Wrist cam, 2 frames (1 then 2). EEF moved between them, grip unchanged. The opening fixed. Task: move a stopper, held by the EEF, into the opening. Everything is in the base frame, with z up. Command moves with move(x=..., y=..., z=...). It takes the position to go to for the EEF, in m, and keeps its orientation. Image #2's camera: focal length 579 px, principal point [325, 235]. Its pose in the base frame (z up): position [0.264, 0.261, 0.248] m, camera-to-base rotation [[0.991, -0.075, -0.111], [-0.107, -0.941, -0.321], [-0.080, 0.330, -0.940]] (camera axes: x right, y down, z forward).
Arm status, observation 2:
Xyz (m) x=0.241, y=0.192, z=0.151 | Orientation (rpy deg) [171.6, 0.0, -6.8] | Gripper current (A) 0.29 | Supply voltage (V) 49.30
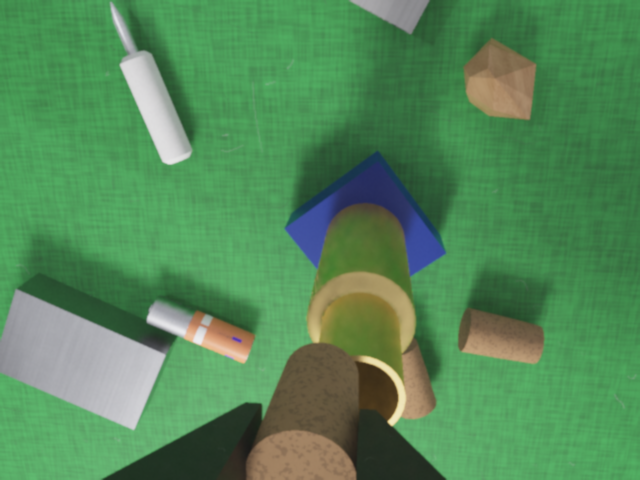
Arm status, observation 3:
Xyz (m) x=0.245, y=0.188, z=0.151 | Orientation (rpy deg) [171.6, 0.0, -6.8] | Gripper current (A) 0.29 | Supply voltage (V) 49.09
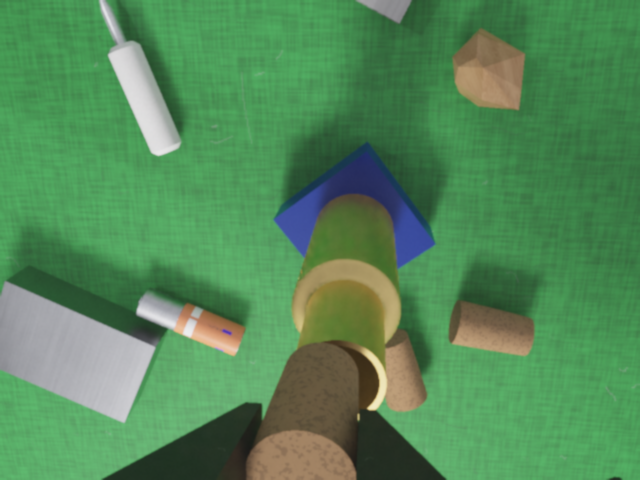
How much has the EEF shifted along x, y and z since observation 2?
x=0.004, y=-0.004, z=0.000
